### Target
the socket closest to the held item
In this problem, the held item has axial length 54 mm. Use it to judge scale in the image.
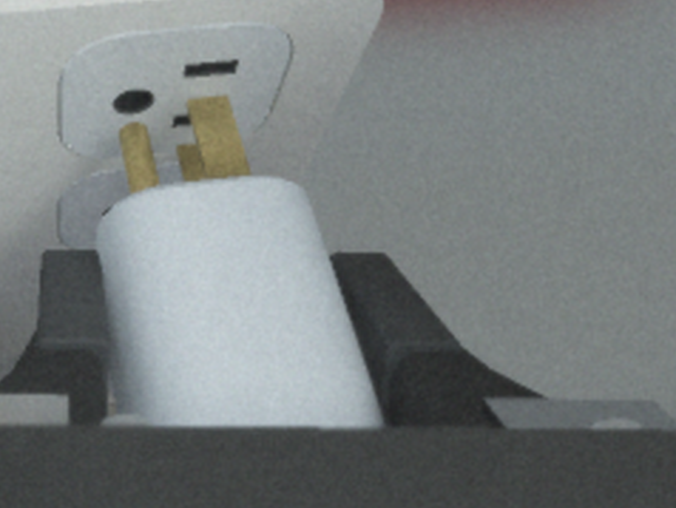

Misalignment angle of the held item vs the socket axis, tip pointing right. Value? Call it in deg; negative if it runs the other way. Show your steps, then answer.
Tip at (168,125)
30 mm back along its center line: (211,300)
If it were straight, that would be at (211,300)
The difference has a component of 0.0 px right
At about 7.27 px/mm, that's 0.0 / 7.27 = 0.0 mm
Its rear end leans asin(0.0 / 30) = 0° that way
Final answer: 0
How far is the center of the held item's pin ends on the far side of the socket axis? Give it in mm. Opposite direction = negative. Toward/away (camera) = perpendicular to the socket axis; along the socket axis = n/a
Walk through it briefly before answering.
Tip at (168,125), socket at (171,98)
Gap along the axis ≈ 0.6 mm
Pushed straight in, it lands at (167,121)
Its miss has a component of 22.1 px away from the camera
Scale that way ≈ 3.58 px/mm
Offset = 22.1 / 3.58 = 6.2 mm
Final answer: +6.2
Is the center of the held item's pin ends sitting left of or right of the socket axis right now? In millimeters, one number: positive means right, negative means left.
-1.4
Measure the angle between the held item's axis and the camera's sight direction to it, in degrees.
57
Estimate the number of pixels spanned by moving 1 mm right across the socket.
6.6
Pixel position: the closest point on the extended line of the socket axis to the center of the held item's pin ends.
(172,101)
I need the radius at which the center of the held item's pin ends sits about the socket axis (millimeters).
6.3
